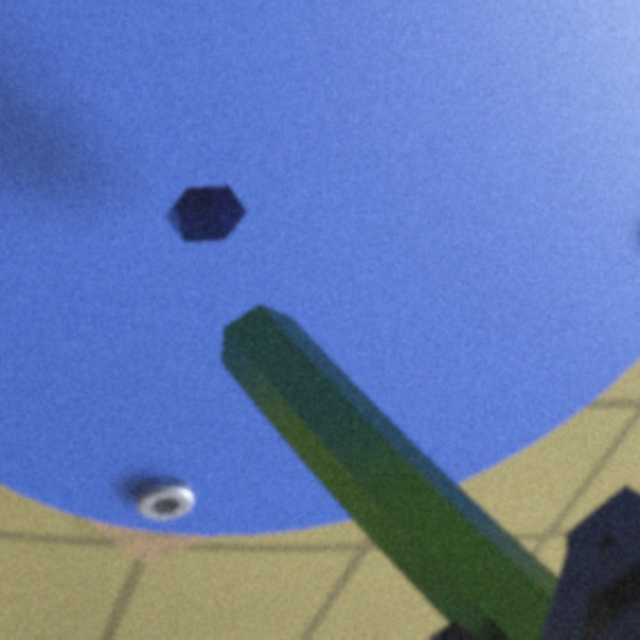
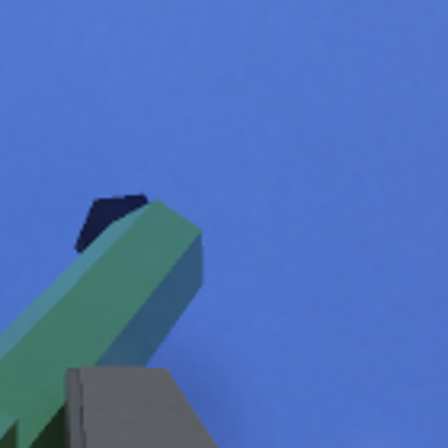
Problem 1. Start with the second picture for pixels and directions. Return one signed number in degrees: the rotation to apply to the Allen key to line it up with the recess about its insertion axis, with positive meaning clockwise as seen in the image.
24
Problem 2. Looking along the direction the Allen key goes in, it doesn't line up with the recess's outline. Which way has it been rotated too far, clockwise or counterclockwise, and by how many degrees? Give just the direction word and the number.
counterclockwise 24
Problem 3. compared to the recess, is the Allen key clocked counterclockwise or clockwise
counterclockwise
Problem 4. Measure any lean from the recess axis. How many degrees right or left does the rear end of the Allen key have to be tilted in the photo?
15° right.
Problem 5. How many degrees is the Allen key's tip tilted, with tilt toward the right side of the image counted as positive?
15°
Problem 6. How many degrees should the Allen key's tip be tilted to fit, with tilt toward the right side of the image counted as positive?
-15°
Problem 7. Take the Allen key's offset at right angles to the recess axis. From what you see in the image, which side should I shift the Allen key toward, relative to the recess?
The left
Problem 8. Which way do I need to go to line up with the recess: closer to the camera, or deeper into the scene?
Deeper into the scene.
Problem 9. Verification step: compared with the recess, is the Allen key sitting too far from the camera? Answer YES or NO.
NO
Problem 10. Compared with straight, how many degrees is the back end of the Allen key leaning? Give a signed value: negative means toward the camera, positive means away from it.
-9°
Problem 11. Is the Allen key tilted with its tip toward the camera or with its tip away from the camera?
It's tilted 9° with its tip away from the camera.
